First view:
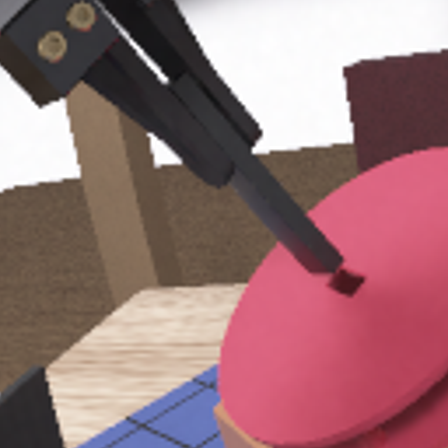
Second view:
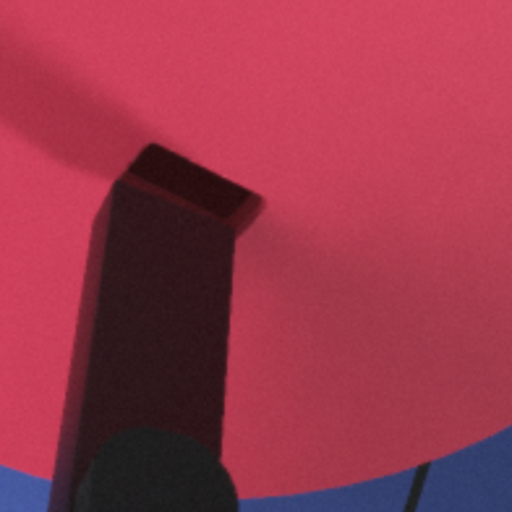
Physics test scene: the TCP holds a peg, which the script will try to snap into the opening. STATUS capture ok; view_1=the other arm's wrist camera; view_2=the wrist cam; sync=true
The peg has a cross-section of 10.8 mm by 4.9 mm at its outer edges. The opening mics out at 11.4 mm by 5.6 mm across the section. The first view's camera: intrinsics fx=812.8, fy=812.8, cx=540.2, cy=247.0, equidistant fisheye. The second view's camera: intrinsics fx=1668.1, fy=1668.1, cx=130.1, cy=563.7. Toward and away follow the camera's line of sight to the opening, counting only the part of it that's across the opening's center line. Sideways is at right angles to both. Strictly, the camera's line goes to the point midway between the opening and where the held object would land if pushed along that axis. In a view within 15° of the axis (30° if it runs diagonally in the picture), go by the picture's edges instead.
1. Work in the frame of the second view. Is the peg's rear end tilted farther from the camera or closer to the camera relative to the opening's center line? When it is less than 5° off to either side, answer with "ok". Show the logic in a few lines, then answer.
Tip at x=164, y=223
20 mm back along its center line: x=145, y=392
If it were straight, that would be at x=163, y=413
The difference has a component of 20.1 px closer to the camera
At about 8.81 px/mm, that's 20.1 / 8.81 = 2.3 mm
Its rear end leans asin(2.3 / 20) = 7° that way, so its tip points farther from the camera
Answer: Closer
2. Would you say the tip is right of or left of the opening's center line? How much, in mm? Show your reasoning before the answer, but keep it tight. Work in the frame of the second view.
Tip at x=164, y=223, opening at x=190, y=195
Gap along the axis ≈ 4.6 mm
Pushed straight in, it lands at x=164, y=184
Its miss has a component of 26.0 px left
Scale that way ≈ 12.06 px/mm
Offset = 26.0 / 12.06 = 2.2 mm
Answer: Left, 2.2 mm
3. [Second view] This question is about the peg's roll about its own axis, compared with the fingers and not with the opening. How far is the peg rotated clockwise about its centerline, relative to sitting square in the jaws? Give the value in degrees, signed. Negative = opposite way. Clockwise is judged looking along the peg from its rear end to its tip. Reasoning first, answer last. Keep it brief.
Across its tip, its midline runs from x=103, y=198 to x=223, y=248
Square in the fingers, that would run from x=101, y=202 to x=226, y=244
So it's rolled about 5° clockwise
Answer: 5
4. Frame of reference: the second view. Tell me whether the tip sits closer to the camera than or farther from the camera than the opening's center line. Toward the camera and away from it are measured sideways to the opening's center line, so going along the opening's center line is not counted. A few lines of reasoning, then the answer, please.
The second view: tip at x=164, y=223, opening at x=190, y=195
The first view: tip at x=327, y=267, opening at x=345, y=281
Let g be the gap along the axis, d the offset away from the second view's camera, and s the offset to the right in the second view
s ≈ -2.2 mm
In the second view it looks 2.2 mm out along the axis: 0.68 g + 0.73 d + 0.01 s = 2.2
In the first view it looks 5.2 mm out along the axis: 0.86 g - 0.37 d - 0.36 s = 5.2
Solving: g = 4.6 mm, d = -1.2 mm
Answer: Closer
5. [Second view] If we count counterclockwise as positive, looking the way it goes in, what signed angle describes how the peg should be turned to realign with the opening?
-8°
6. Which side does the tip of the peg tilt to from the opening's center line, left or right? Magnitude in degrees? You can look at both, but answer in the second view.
Right, 4°
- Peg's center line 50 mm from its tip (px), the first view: x=181, y=98
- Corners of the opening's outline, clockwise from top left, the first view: x=340, y=267, x=366, y=277, x=351, y=296, x=325, y=285
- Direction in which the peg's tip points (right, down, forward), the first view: [0.51, 0.70, 0.51]
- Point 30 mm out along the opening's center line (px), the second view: x=193, y=481
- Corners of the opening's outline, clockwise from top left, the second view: x=151, y=144, x=265, y=202, x=227, y=242, x=114, y=188
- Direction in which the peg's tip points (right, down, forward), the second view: [0.08, -0.75, 0.66]
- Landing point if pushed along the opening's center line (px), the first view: x=339, y=279
